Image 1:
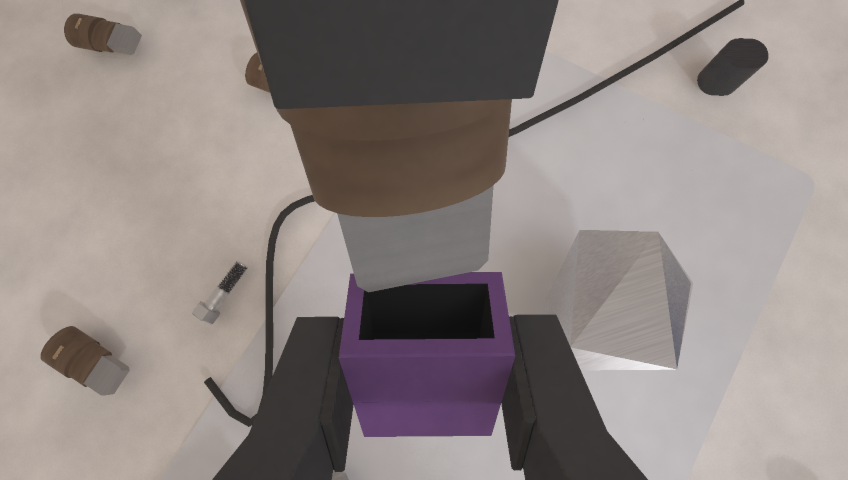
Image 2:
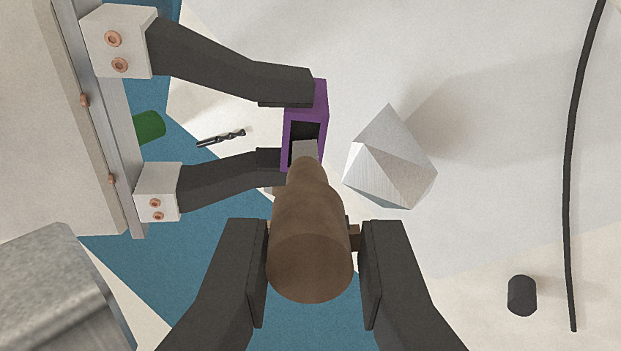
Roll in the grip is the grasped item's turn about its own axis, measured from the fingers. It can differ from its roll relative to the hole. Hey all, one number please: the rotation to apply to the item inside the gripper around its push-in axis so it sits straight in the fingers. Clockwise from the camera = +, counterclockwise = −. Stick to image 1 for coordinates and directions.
5°

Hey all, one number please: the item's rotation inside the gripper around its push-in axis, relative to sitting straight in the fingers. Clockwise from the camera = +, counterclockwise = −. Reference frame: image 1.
-5°

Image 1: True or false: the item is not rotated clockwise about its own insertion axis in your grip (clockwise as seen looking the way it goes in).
True

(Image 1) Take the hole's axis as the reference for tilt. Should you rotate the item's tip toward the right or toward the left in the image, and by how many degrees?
Toward the left, 3°

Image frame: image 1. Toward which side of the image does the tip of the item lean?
Right

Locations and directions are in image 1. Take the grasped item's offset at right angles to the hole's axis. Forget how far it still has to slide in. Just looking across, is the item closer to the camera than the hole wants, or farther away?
farther away

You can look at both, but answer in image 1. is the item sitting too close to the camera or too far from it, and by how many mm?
too far from the camera, 1.7 mm

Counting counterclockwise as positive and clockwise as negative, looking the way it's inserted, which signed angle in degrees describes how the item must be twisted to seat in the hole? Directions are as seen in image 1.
-11°

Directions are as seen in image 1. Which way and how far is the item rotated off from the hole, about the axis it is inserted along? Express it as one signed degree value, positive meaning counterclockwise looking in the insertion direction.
+11°

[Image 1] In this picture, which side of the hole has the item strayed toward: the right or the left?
It has strayed toward the left.

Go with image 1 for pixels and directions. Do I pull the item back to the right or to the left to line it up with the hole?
right
